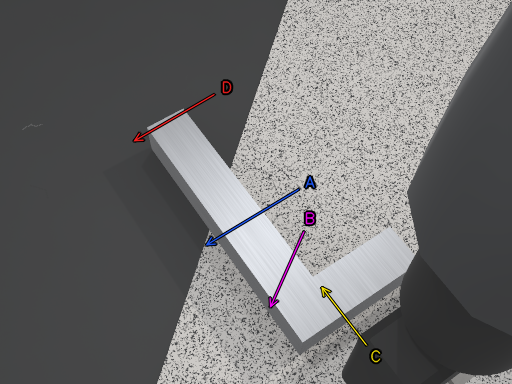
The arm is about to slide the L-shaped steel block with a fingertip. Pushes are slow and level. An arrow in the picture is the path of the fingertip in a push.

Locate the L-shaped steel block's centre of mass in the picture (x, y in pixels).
[268, 236]

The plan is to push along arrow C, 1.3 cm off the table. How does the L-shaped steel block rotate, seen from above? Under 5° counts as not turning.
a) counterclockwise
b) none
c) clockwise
b
